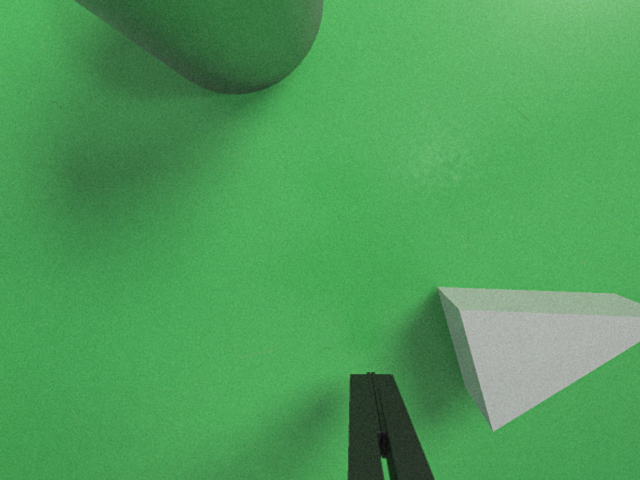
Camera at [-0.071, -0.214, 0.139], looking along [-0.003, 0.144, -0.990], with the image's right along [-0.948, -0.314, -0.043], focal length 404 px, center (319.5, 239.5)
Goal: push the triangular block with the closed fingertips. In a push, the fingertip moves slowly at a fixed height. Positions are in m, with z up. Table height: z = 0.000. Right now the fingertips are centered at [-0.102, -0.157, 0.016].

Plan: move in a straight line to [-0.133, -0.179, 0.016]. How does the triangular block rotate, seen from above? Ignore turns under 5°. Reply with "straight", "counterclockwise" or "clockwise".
straight
